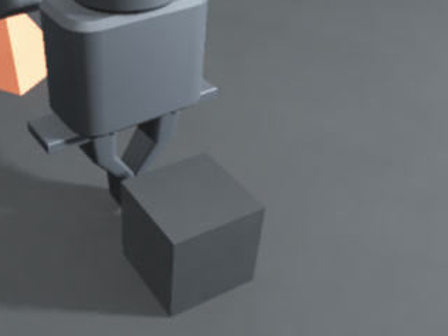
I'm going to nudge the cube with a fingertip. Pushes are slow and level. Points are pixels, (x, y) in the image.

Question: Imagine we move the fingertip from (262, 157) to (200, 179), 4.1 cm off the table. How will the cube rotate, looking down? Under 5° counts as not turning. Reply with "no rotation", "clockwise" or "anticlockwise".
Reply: anticlockwise
